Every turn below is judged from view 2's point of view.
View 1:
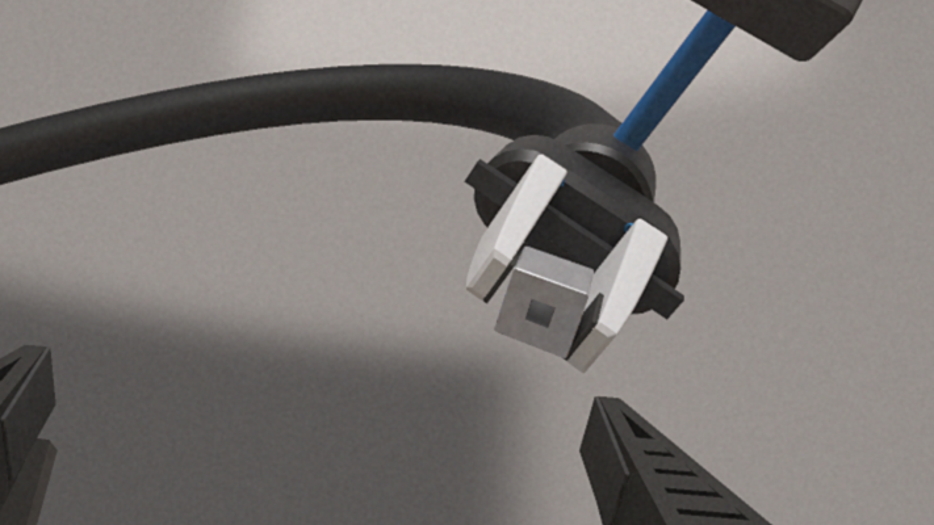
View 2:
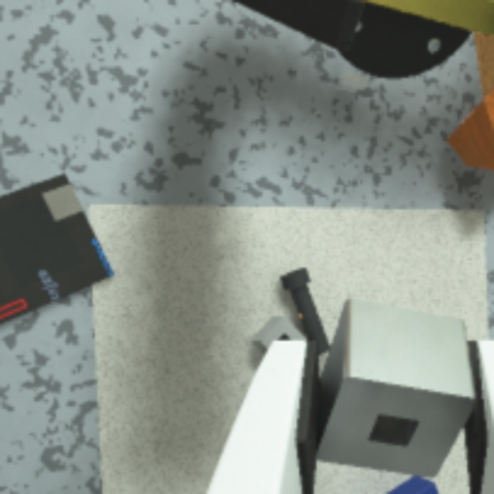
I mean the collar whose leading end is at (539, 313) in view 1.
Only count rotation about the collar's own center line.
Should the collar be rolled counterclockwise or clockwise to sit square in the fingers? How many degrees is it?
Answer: counterclockwise, 16°
